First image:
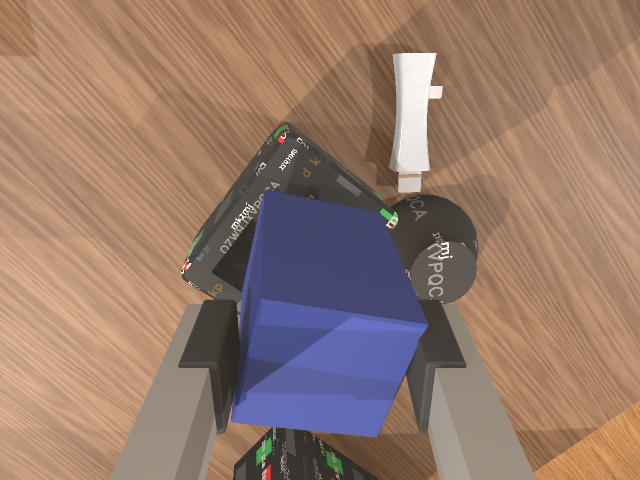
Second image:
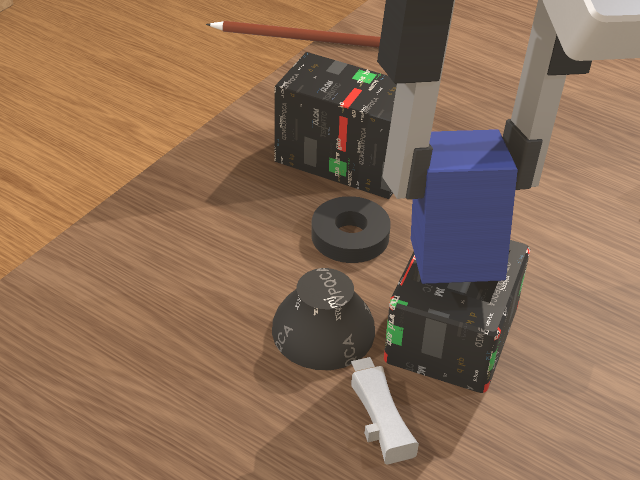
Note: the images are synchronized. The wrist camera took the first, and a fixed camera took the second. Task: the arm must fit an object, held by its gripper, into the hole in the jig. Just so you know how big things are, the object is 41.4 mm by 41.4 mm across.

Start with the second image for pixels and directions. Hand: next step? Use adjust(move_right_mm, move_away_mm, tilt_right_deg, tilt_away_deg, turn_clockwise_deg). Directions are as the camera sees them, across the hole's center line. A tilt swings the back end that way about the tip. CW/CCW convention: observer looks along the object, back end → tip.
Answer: adjust(2.6, 11.3, 4, -11, 25)
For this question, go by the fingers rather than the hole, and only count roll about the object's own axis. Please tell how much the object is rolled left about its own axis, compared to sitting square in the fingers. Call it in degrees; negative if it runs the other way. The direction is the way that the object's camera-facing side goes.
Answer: 15
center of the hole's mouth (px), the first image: [286, 261]
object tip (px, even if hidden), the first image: [309, 250]
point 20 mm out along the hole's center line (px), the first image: [289, 281]
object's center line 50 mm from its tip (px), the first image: [321, 343]
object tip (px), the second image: [456, 260]
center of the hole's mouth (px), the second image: [461, 264]
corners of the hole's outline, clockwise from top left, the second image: [434, 228], [510, 250], [489, 303], [410, 279]
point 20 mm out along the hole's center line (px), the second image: [465, 236]
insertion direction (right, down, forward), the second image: [-0.03, 0.73, 0.68]
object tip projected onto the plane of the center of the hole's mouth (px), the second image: [453, 278]
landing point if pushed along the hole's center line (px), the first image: [306, 239]
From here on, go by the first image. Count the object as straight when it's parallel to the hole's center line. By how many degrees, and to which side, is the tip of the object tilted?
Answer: 3° to the right
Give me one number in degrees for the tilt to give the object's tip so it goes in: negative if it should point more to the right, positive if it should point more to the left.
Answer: +3°
